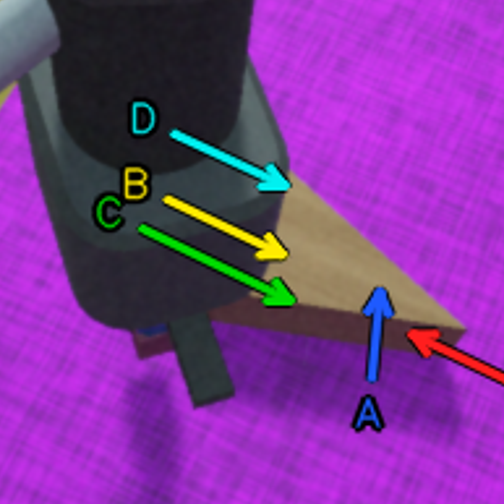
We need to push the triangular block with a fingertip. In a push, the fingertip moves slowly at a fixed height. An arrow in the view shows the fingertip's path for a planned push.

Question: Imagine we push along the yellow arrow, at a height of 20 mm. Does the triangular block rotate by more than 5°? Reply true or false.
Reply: false
